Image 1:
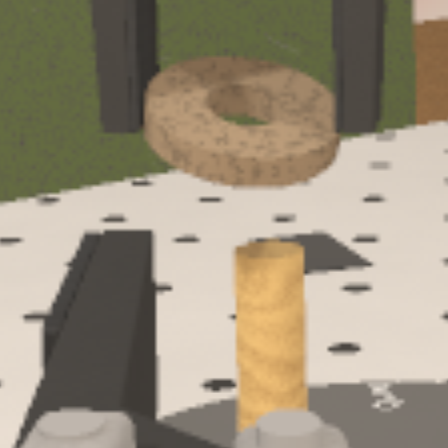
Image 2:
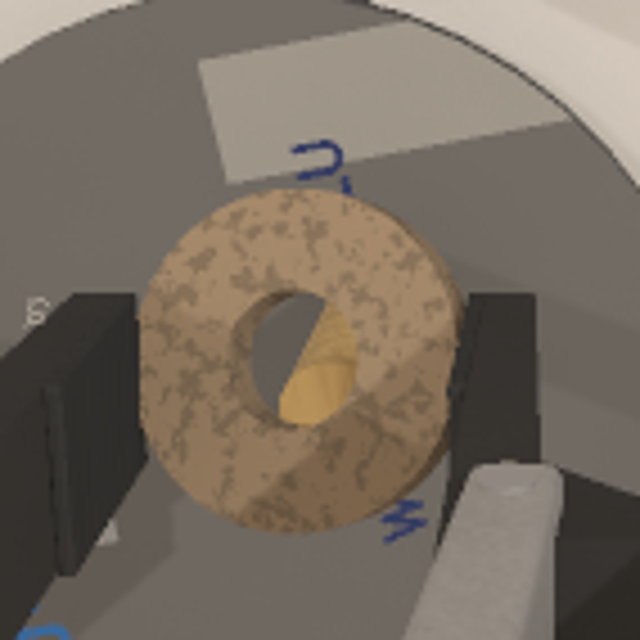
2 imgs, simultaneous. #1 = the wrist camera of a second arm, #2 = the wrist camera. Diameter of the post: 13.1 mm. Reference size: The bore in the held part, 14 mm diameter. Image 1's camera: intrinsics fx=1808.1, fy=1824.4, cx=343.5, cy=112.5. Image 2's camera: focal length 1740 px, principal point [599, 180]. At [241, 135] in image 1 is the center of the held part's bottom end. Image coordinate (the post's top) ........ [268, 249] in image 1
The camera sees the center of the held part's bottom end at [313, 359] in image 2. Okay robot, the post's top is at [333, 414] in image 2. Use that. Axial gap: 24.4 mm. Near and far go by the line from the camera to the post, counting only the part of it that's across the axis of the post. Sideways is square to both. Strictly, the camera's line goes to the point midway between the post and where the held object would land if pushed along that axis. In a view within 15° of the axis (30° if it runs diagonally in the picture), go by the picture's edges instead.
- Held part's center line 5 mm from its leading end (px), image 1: [244, 110]
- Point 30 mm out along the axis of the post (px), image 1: [264, 89]
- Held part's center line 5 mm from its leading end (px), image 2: [295, 359]
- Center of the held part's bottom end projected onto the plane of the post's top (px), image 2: [346, 290]
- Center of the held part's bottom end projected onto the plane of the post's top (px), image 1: [245, 271]
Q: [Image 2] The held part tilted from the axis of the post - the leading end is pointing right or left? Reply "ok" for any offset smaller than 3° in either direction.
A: Right
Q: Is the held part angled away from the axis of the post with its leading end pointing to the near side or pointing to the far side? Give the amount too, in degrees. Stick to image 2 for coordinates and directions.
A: Far side, 13°
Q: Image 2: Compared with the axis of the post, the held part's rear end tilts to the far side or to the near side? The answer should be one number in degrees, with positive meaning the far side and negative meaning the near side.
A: -13
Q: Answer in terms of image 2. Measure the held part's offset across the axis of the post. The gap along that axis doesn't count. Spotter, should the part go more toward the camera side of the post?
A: No
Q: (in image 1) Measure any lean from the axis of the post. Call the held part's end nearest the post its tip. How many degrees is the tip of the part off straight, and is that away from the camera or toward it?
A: 20°, away from the camera
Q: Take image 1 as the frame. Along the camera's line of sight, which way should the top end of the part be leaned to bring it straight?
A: Away from the camera
